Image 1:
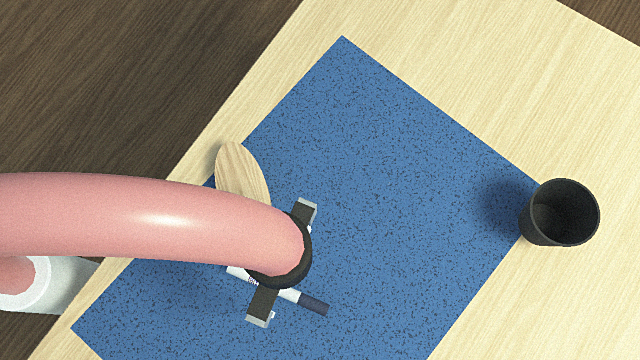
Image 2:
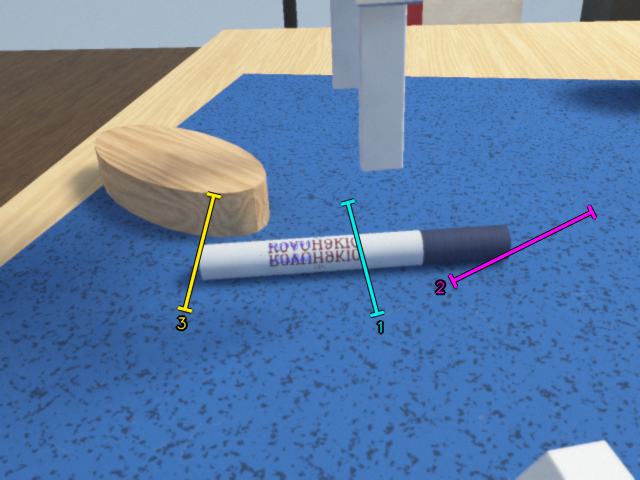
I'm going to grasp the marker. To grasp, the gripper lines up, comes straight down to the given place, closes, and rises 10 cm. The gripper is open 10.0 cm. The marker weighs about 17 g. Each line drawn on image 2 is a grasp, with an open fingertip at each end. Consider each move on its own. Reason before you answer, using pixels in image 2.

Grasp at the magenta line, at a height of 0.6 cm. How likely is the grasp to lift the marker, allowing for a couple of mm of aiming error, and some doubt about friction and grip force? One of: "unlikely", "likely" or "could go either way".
Open fingertips: (453, 281) and (591, 212)
Way in: clear.
The fingers overlap it by 1.0 cm from their tips.
They only catch its edge, so the first finger pushes it aside.
Answer: unlikely

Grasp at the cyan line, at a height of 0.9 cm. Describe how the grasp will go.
Open fingertips: (347, 202) and (377, 313)
Way in: clear.
The fingers overlap it by 0.7 cm from their tips.
Width at the pads: 1.5 cm
Once gripped, the pads press on it about 10° from head-on.
Weight: about 17 g
Center of mass: (355, 252), 0.2 cm horizontally from the middle of where it's gripped
The pads can hold that.
Answer: It's held firmly, and lifts cleanly.
